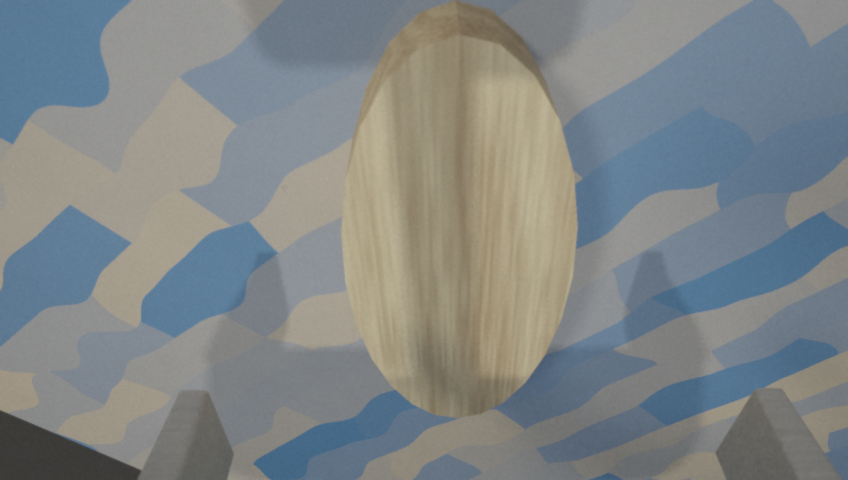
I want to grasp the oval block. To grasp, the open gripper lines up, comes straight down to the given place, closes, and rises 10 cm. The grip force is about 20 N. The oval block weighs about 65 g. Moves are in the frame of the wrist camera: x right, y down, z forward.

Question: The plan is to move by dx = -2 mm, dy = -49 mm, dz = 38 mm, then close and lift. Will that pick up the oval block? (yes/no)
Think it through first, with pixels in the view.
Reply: Open fingertips: [266, 179] and [645, 178]
Their height above the table: 5 mm
Way in: clear.
The fingers overlap it by 13 mm from their tips.
Width at the pads: 56 mm
Once gripped, the pads press on it head-on.
Weight: about 65 g
Center of mass: [457, 255], 22 mm horizontally from the middle of where it's gripped
The pads can hold that.
Answer: yes
